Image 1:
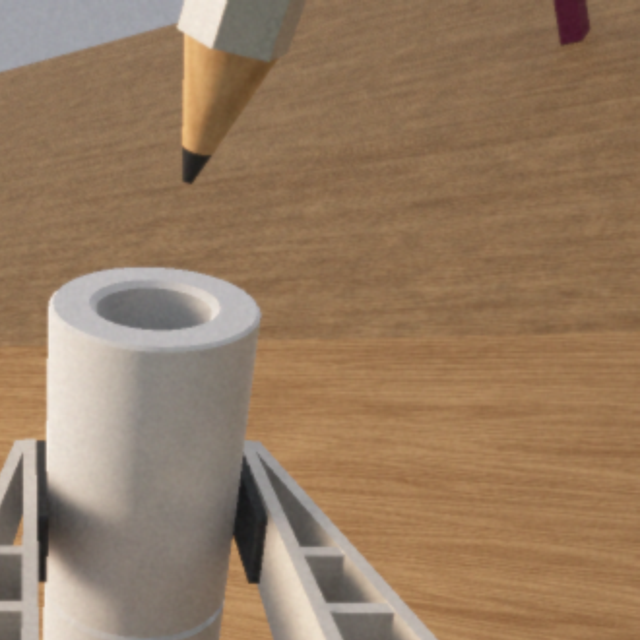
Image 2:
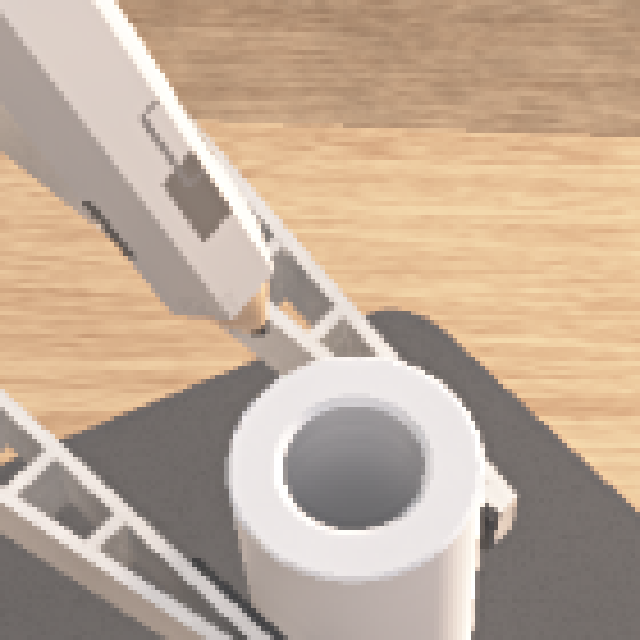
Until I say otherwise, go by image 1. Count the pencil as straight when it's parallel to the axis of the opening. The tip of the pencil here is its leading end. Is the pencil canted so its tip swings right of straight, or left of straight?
Left
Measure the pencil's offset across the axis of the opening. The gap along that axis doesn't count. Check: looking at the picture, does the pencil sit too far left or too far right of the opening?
Too far right
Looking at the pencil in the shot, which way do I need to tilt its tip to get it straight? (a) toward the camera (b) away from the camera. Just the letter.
a
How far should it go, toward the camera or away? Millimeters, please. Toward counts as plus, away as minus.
-8 mm
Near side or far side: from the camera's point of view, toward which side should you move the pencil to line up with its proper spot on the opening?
Far side
